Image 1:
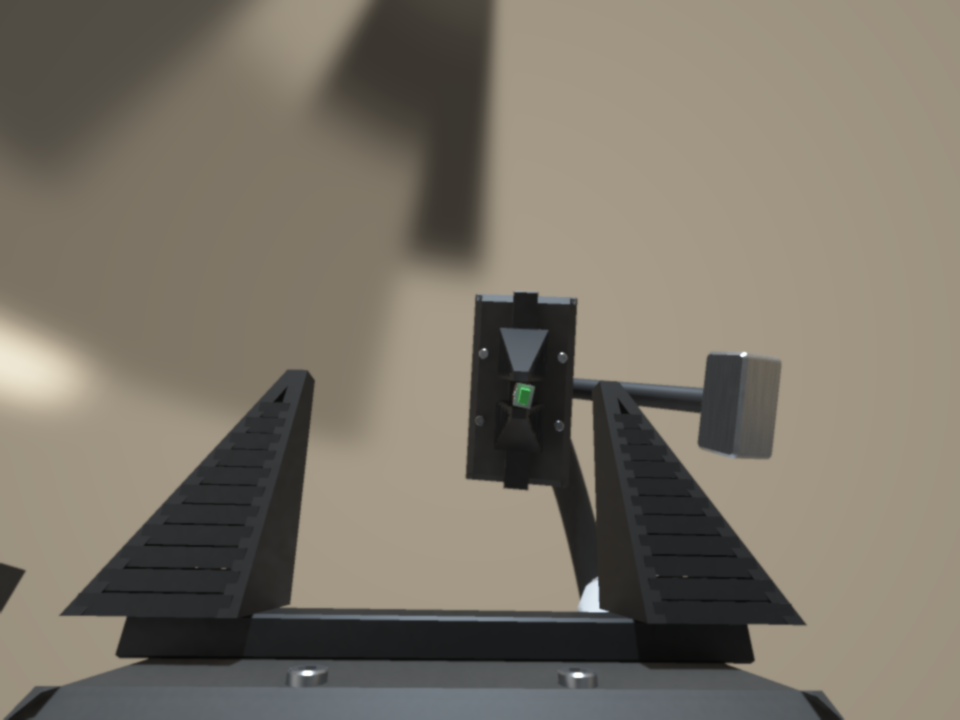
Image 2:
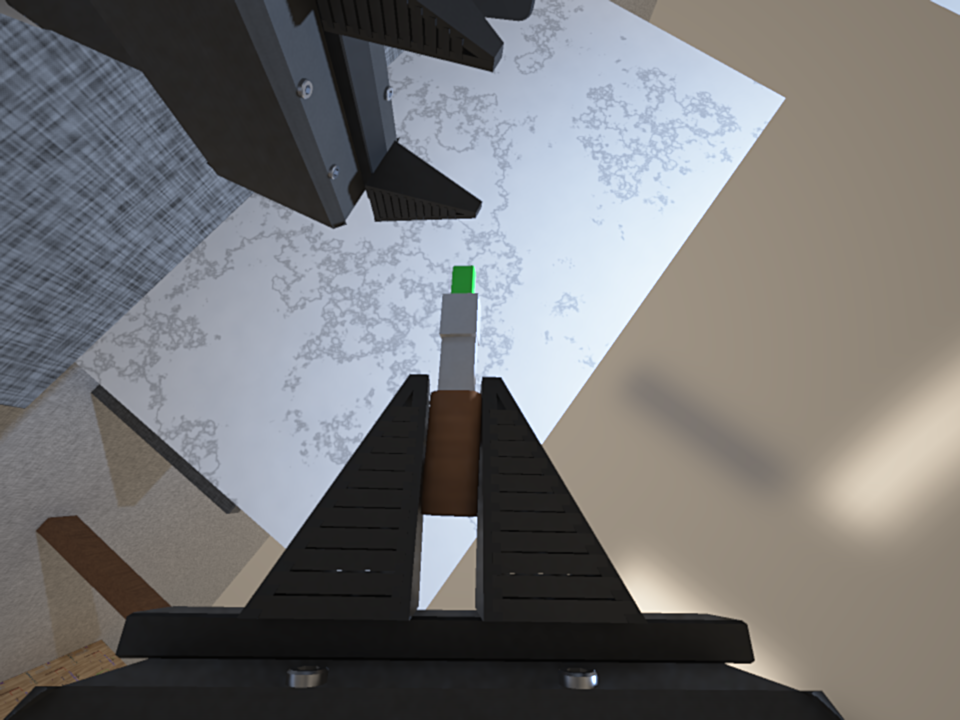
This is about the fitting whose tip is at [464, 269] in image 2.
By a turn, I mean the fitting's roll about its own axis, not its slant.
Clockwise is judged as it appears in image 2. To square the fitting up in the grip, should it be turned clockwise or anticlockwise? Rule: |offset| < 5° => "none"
clockwise
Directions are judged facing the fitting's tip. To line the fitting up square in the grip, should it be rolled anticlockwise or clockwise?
anticlockwise
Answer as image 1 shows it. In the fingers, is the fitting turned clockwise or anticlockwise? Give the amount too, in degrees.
9° clockwise
